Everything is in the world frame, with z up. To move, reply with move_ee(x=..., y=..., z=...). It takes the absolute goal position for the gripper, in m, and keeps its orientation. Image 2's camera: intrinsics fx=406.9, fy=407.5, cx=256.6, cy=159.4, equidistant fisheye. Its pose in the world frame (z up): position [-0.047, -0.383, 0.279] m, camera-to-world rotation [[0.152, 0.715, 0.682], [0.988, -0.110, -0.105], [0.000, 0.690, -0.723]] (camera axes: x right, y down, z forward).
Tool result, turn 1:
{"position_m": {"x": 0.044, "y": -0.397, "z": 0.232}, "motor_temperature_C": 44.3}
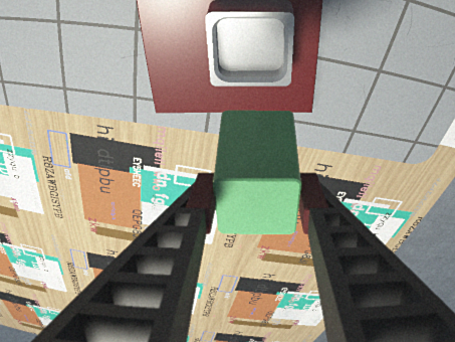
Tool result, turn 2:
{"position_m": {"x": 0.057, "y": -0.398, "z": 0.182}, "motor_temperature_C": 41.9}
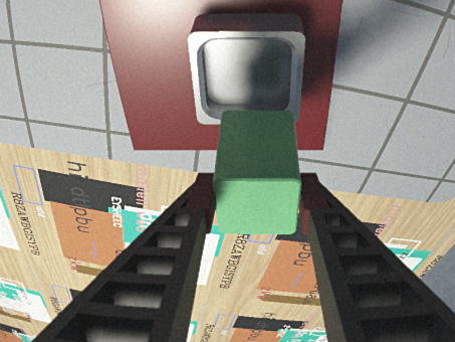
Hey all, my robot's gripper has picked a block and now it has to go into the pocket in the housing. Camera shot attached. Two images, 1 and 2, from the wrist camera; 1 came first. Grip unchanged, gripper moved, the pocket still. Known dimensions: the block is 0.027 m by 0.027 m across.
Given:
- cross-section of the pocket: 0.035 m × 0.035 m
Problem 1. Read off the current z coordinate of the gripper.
0.182 m
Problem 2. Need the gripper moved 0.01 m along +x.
move_ee(x=0.067, y=-0.398, z=0.182)
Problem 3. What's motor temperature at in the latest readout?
41.9 C
